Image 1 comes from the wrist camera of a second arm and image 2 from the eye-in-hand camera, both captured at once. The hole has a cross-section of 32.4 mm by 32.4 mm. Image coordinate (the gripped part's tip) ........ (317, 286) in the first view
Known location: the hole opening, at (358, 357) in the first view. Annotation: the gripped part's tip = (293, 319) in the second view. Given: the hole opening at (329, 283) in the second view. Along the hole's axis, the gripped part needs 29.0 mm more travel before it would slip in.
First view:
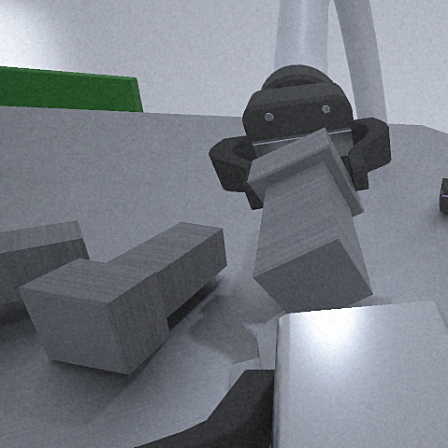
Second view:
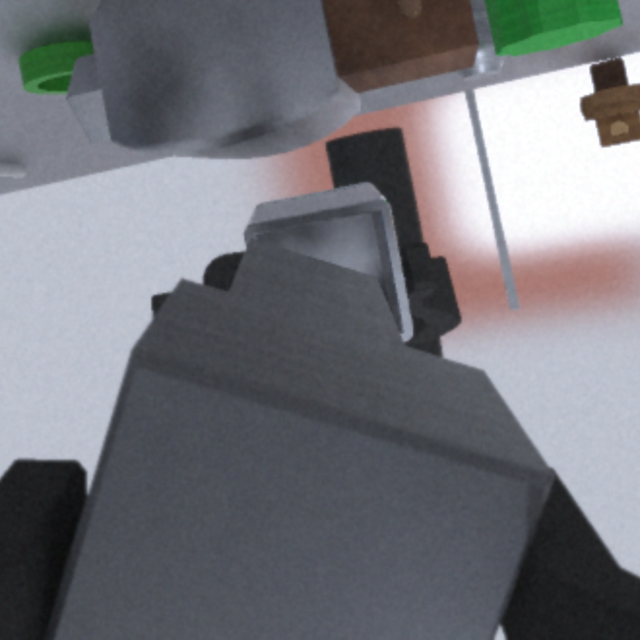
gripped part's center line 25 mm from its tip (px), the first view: (313, 241)

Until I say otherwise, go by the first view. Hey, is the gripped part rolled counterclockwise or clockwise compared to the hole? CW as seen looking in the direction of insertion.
clockwise

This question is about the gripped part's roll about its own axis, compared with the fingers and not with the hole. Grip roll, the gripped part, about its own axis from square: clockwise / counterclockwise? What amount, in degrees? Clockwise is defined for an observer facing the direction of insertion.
16° clockwise

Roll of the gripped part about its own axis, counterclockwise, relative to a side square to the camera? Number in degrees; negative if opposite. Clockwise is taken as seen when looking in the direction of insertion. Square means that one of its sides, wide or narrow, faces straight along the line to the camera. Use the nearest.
-24
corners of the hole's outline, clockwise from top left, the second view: (255, 235), (379, 211), (401, 331), (280, 354)
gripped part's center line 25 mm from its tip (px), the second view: (291, 363)
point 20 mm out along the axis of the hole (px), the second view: (332, 306)
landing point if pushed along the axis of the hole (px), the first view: (324, 365)
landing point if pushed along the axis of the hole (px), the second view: (295, 283)
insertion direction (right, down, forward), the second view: [-0.01, -0.10, 0.99]
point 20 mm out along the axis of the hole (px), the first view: (348, 300)
